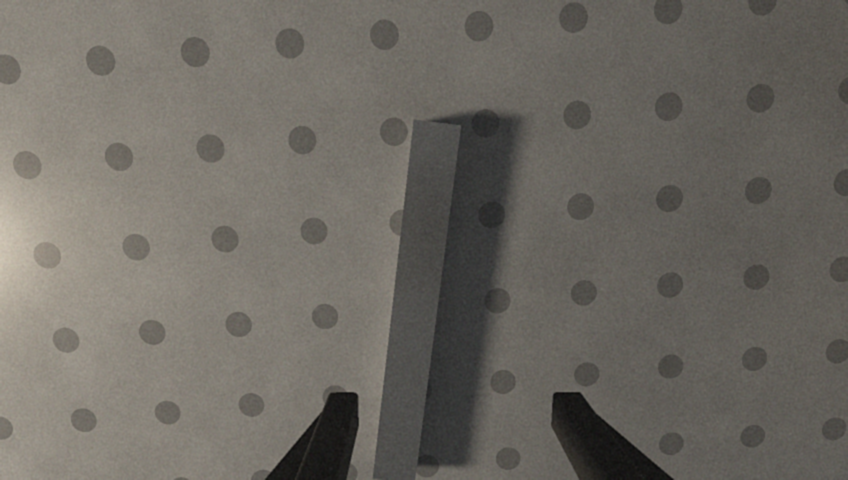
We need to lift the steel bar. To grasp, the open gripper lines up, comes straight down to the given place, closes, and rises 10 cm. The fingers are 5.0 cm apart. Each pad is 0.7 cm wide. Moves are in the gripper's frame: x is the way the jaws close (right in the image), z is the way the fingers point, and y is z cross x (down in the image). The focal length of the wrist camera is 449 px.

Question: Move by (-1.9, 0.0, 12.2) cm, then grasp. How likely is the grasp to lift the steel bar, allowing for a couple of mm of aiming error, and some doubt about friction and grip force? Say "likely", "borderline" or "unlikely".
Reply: likely

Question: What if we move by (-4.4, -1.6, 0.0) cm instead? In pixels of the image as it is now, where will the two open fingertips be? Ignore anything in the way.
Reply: (183, 351) and (382, 351)

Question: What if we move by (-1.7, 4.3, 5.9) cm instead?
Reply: (336, 433) and (460, 432)

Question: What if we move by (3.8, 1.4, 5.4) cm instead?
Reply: (476, 370) and (606, 370)

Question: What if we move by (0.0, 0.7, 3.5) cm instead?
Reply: (372, 375) and (519, 375)
